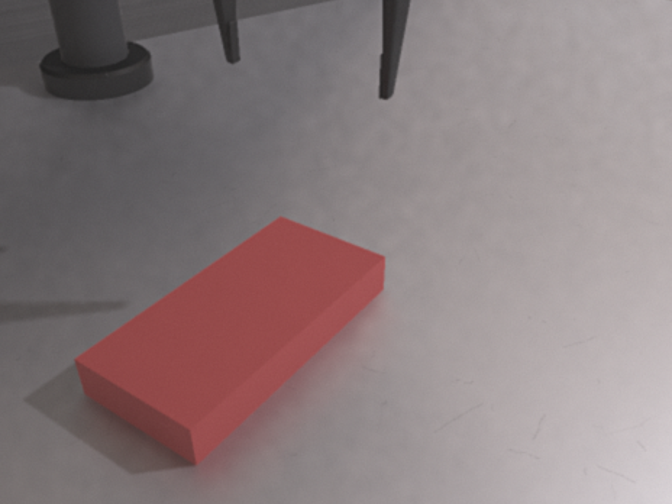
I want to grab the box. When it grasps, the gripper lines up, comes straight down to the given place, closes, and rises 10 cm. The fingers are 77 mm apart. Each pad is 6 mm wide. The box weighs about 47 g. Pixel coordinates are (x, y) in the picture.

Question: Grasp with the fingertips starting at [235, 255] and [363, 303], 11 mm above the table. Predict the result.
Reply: It's held firmly, and lifts cleanly.
